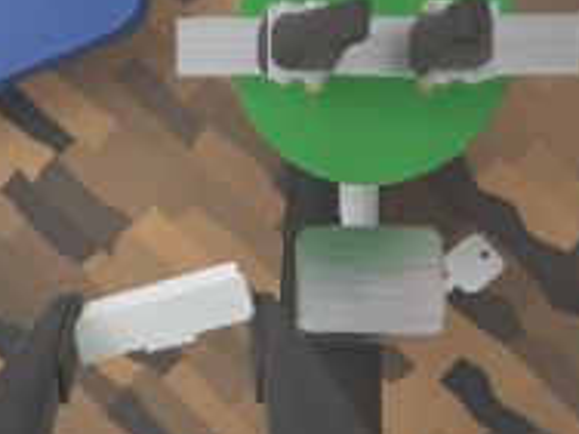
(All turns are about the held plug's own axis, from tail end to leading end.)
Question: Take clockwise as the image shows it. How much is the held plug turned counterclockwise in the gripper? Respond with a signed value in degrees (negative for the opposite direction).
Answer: +15
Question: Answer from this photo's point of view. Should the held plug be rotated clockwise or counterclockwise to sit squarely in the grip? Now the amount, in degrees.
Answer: 15° clockwise
